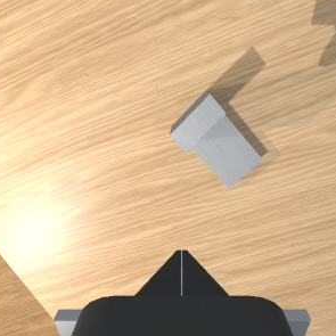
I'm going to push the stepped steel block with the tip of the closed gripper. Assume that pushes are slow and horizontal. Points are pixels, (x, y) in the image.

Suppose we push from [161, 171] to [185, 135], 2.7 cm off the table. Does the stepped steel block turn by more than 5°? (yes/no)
yes
